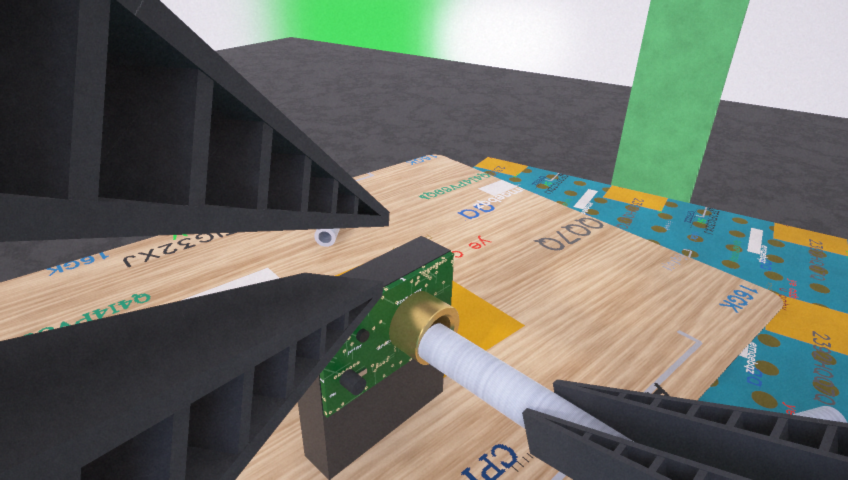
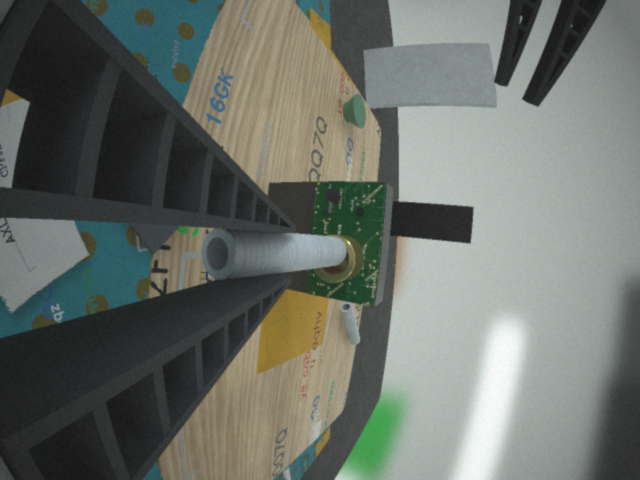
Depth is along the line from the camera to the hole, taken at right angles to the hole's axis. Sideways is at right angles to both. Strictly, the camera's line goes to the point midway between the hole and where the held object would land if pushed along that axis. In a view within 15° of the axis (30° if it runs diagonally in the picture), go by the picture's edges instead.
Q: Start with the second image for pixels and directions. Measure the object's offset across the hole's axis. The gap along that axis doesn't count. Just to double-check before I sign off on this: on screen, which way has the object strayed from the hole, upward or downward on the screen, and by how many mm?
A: Upward, 4 mm
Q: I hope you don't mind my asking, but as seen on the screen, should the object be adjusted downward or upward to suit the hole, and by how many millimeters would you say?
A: Downward, 4 mm
